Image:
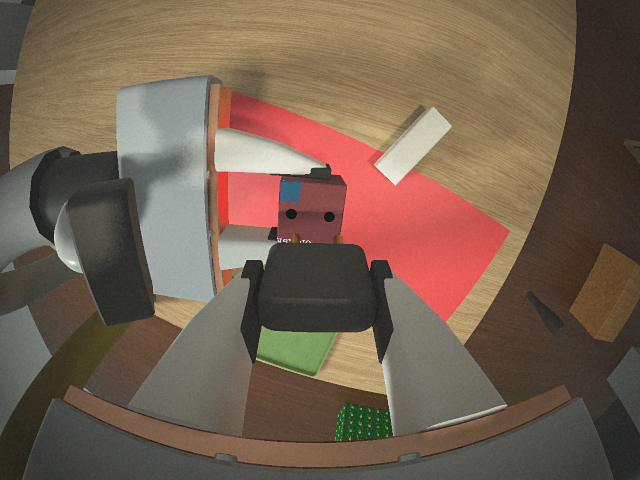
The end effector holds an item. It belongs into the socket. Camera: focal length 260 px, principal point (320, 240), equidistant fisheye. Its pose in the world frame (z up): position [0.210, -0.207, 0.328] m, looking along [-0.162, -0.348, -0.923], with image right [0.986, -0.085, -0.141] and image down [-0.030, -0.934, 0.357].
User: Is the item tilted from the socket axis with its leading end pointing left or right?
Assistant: right
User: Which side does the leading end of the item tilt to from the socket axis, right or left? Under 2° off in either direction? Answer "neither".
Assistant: right
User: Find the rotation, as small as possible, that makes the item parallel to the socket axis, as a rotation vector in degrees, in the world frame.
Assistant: [-7, 3, 1]
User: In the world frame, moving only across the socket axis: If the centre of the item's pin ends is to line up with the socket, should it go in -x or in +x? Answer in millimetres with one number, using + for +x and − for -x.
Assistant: -2.1
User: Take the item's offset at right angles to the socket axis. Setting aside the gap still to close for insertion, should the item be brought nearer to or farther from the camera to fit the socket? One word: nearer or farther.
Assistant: nearer
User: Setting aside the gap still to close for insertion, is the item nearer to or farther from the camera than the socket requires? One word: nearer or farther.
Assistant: farther
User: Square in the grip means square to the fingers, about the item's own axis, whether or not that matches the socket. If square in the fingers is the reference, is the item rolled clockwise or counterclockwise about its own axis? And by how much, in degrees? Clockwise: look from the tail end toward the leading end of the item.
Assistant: clockwise, 2°
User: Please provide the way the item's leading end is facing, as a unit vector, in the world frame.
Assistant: [-0.13, 0.21, -0.97]
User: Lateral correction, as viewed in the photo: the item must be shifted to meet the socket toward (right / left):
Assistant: Left
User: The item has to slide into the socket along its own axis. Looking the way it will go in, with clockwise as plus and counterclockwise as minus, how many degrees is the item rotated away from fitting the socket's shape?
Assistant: -4°
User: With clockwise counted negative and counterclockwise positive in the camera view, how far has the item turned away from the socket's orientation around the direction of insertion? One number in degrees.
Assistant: +4°
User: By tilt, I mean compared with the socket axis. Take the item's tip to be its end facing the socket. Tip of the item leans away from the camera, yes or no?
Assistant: No
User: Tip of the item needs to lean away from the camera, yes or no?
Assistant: Yes
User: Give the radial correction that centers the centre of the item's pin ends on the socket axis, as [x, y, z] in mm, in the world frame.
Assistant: [-2.1, 5.0, 0.8]
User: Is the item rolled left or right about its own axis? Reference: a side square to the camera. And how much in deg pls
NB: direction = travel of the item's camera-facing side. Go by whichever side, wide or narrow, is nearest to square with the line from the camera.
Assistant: right, 2°
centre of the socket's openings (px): (310, 215)
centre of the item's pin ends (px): (316, 237)
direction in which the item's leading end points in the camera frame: [-0.01, -0.53, 0.84]
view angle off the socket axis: 20°
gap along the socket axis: 15.8 mm
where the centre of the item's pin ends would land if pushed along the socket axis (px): (315, 224)
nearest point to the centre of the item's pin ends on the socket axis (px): (311, 227)
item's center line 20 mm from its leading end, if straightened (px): (318, 259)
